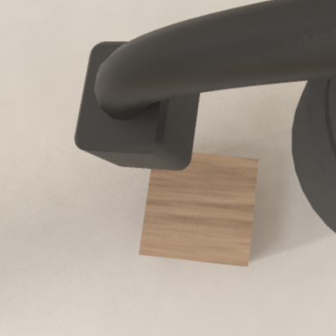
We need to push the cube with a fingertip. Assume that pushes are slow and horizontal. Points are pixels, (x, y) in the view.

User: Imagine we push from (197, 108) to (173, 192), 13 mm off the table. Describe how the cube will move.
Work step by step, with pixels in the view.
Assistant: In the view, it goes mostly down.
The center of mass is at (202, 210).
The push's line passes left of the center of mass.
Pushing down, left of the center of mass, turns it counterclockwise.
Answer: It slides, and turns counterclockwise by about 30° (seen from above).
